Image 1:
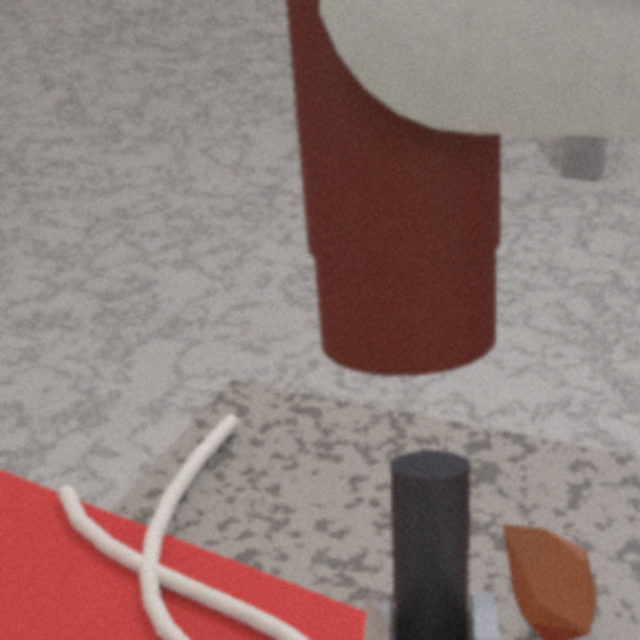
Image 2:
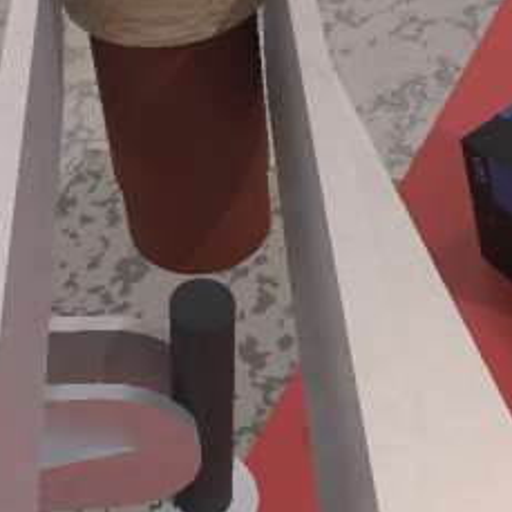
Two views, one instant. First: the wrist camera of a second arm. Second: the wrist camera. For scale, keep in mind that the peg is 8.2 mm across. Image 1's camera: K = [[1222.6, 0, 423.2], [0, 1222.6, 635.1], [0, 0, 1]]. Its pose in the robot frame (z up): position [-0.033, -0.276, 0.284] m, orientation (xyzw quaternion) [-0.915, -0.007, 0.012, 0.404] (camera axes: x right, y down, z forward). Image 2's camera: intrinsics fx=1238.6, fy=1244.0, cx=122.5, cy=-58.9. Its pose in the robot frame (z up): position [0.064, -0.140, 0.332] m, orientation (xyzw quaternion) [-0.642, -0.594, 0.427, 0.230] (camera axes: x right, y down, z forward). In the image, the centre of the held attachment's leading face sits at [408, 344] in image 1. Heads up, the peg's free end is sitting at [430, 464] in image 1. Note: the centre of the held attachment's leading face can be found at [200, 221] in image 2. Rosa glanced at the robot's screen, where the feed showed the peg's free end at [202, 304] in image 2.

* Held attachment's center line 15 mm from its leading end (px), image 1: [401, 183]
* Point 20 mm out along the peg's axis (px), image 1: [428, 263]
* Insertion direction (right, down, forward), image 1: [0.01, 0.88, 0.48]
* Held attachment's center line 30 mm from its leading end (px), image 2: [171, 18]
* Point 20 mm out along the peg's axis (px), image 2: [201, 187]
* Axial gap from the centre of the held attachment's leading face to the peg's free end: 12.4 mm
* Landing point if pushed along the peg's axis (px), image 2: [200, 291]
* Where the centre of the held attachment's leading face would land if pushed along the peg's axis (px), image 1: [410, 465]

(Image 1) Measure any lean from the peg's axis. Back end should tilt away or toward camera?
away

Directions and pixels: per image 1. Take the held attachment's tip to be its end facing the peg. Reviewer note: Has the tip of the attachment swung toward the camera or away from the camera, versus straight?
The tip has swung 5° away from the camera.

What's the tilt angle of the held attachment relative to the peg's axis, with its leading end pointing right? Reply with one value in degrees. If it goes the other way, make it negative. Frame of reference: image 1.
1

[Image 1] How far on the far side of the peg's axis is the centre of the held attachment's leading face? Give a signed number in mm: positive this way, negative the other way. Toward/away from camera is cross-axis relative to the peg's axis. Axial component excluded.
-0.2
